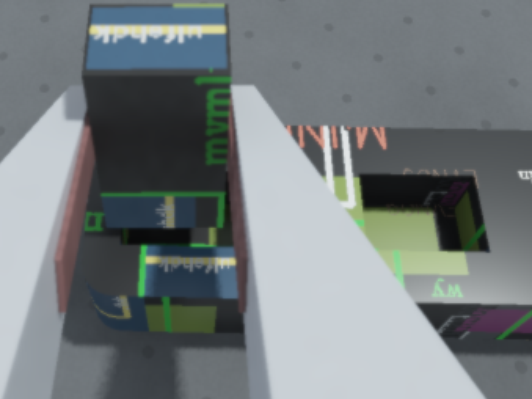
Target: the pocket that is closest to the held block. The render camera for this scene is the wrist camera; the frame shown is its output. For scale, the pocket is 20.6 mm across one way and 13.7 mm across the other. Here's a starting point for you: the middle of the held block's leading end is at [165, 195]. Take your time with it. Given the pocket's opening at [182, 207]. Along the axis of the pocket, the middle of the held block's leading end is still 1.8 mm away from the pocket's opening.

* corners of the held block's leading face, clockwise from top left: [115, 167], [217, 167], [219, 226], [110, 226]
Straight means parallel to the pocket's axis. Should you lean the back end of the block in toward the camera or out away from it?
toward
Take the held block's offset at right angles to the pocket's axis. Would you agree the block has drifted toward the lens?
No
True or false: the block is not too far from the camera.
False
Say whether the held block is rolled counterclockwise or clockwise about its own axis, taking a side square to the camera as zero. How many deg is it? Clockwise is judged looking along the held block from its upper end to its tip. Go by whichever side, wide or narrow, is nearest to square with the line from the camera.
3.7° clockwise
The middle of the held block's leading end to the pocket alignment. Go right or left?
right
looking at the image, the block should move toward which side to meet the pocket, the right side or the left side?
the right side
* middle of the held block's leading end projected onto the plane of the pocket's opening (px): [165, 199]
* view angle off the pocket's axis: 21.4°
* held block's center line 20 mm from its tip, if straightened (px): [162, 144]
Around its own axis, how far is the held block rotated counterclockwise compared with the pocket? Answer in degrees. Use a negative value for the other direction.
1.2
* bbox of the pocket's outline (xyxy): [119, 168, 242, 247]
